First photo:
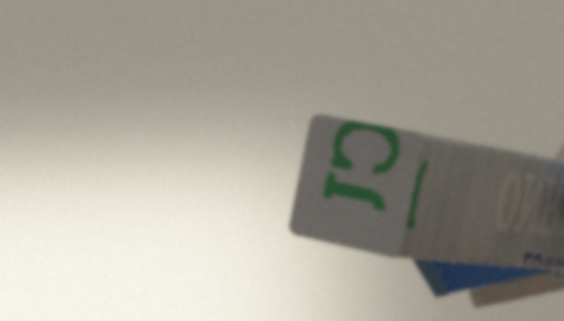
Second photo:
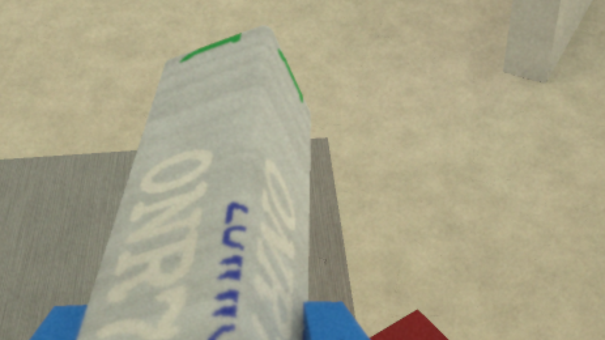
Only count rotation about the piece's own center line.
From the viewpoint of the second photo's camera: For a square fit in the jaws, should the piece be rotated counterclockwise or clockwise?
clockwise
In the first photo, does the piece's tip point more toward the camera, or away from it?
toward
